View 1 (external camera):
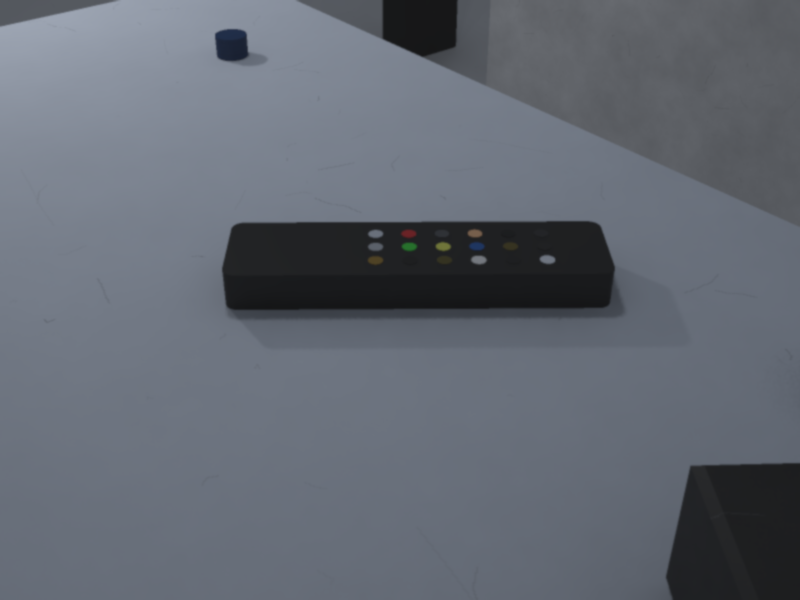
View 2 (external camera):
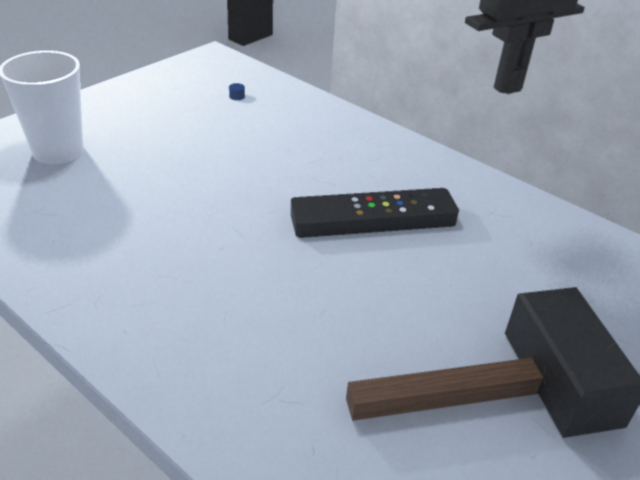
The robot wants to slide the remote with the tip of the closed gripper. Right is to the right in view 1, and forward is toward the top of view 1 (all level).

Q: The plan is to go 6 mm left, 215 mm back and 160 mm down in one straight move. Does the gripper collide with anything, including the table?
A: Yes
